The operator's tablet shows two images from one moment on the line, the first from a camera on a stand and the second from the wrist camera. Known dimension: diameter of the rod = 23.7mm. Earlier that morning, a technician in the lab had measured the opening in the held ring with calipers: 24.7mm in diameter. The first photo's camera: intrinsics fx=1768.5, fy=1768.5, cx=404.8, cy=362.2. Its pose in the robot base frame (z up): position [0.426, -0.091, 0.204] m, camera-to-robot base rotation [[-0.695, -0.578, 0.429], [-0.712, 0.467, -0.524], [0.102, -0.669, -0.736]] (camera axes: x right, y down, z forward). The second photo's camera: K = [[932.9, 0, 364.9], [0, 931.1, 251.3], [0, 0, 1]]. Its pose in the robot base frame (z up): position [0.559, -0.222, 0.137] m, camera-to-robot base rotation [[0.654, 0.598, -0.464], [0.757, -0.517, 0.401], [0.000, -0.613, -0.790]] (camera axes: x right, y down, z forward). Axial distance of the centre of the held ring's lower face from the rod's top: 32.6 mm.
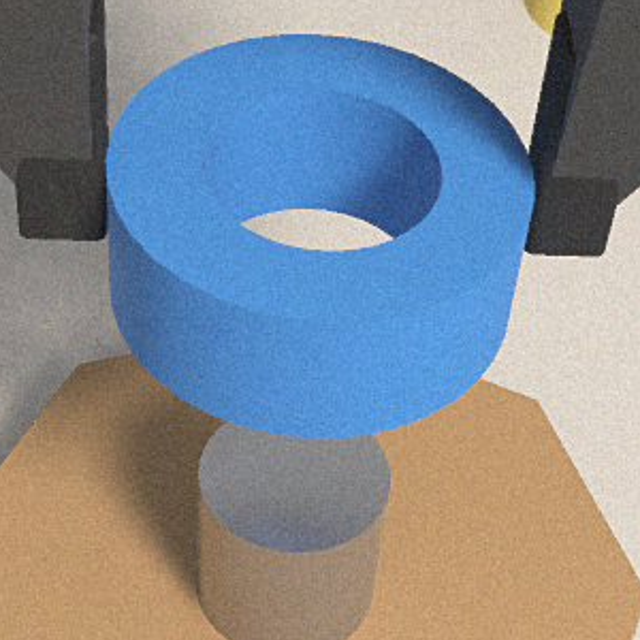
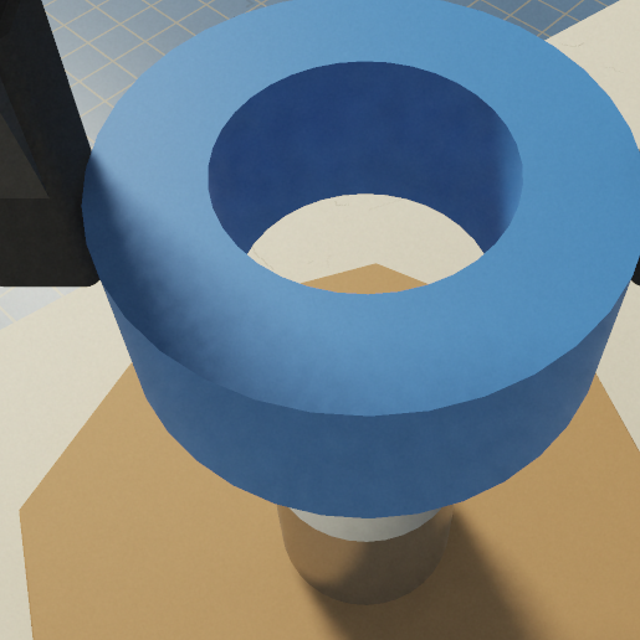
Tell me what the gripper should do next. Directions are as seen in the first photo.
It's lined up and straight, so guide it straight on.
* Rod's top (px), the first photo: (295, 474)
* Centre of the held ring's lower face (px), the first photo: (311, 286)
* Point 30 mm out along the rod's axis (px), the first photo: (310, 305)
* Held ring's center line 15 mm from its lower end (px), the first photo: (321, 184)
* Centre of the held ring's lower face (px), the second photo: (365, 293)
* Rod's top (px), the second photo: (365, 446)
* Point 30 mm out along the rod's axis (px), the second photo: (365, 306)
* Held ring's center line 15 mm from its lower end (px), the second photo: (365, 186)
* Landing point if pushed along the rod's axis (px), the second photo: (365, 448)
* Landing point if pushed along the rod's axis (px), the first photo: (295, 471)
